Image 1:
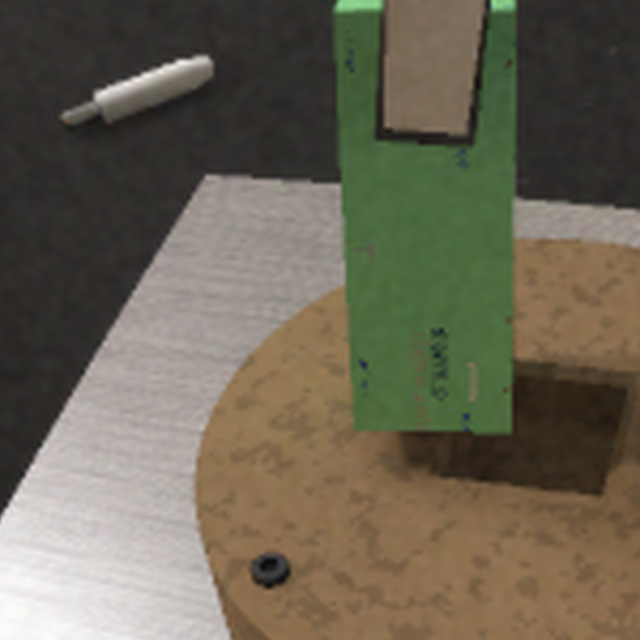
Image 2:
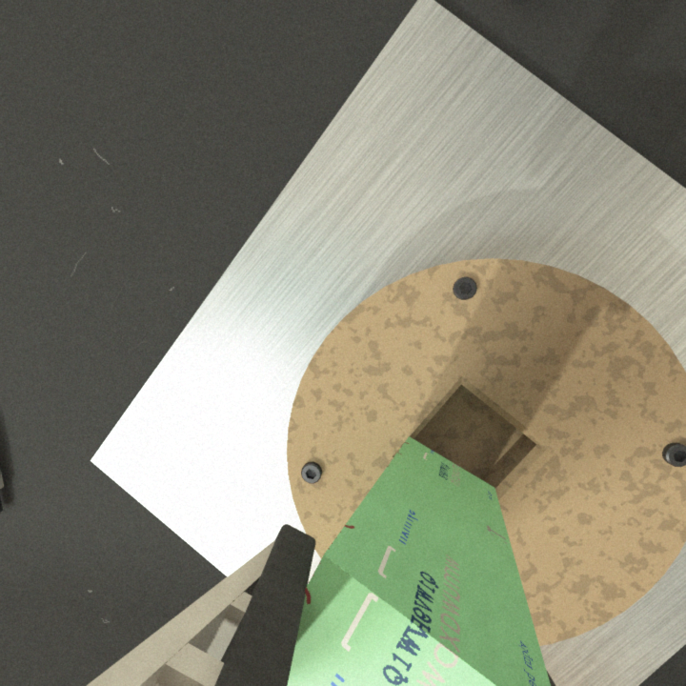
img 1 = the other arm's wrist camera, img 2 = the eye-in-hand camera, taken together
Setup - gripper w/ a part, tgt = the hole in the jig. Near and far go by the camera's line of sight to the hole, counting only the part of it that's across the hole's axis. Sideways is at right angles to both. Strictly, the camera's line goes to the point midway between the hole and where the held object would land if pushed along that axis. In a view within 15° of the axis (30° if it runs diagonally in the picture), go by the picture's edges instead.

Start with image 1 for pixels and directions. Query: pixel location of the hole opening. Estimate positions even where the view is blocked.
[537, 422]
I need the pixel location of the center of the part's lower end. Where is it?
[436, 392]
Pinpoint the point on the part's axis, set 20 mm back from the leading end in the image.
[434, 288]
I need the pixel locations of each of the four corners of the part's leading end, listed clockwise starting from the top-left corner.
[368, 356], [513, 357], [511, 432], [353, 431]
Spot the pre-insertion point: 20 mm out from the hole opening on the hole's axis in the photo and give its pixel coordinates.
[533, 334]
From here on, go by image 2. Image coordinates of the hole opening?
[468, 451]
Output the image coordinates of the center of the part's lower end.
[428, 500]
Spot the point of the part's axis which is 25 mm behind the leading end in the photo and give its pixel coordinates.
[419, 539]
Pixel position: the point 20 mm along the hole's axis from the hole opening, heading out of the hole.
[486, 483]
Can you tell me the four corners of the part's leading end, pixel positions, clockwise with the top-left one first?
[408, 436], [494, 487], [448, 568], [367, 512]
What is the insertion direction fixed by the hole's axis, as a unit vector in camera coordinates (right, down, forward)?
[0.12, -0.09, 0.99]
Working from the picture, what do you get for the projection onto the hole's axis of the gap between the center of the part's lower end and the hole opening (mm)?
3.7
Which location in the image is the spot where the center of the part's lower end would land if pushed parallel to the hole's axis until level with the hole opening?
[426, 494]
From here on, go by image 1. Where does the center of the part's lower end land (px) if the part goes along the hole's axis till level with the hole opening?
[438, 408]
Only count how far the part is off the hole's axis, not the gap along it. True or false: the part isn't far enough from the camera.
False
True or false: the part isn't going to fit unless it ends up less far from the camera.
True
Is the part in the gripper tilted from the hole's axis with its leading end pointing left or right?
Left
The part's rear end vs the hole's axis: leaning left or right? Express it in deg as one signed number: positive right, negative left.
+4
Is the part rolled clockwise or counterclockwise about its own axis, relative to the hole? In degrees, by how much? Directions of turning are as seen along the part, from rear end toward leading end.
12 degrees counterclockwise
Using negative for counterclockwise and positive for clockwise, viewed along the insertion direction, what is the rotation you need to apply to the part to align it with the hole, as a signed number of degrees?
+12°
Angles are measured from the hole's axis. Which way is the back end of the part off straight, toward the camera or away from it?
Away from the camera, by 13°.
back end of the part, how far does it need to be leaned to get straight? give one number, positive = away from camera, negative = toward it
-13°
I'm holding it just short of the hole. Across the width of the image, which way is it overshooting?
To the left.
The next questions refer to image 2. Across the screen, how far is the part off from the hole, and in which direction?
15.6 mm to the left
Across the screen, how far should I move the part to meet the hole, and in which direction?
15.6 mm to the right
